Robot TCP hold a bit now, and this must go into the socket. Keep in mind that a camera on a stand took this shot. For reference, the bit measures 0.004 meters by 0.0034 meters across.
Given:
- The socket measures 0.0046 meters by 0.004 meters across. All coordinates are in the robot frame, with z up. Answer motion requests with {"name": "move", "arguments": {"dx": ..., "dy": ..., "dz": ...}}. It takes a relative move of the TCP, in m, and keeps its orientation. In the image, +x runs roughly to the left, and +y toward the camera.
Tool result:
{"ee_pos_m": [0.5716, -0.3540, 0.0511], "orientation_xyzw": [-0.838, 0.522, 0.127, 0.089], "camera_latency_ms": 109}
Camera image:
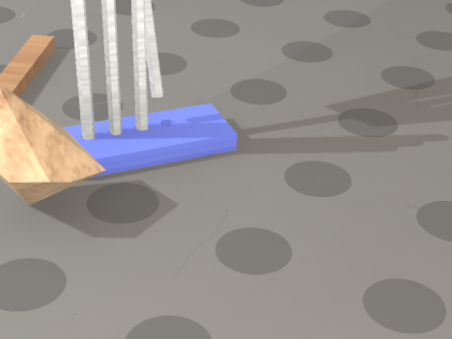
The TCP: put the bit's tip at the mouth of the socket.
{"name": "move", "arguments": {"dx": -0.0031, "dy": 0.0008, "dz": -0.0084}}
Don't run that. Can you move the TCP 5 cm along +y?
{"name": "move", "arguments": {"dx": 0.0000, "dy": 0.0500, "dz": 0.0000}}
